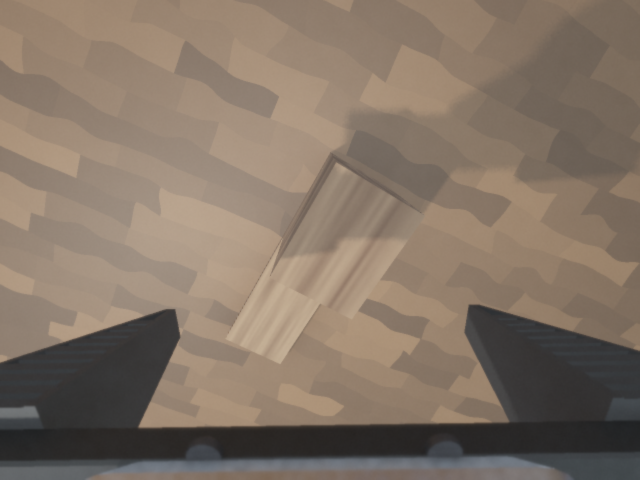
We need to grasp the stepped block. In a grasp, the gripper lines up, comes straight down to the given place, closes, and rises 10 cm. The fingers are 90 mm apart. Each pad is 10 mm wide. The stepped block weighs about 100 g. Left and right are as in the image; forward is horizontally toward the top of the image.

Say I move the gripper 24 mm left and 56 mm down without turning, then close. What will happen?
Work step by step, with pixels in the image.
Open fingertips: (179, 255) and (365, 252)
Their height above the table: 40 mm
Way in: a finger hits the stepped block at (372, 260).
Answer: A finger hits the stepped block on the way in.
